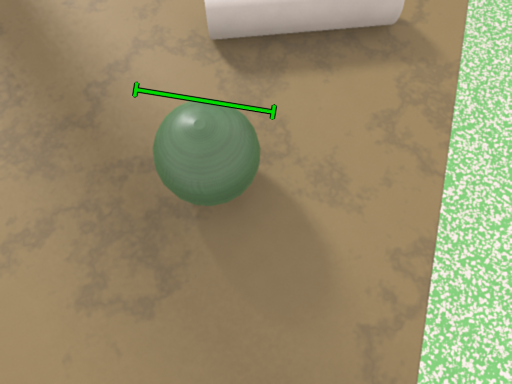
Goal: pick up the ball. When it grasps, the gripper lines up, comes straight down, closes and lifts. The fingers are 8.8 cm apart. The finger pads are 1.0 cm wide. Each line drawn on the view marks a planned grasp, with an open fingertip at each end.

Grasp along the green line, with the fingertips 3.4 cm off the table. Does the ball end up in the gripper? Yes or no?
No
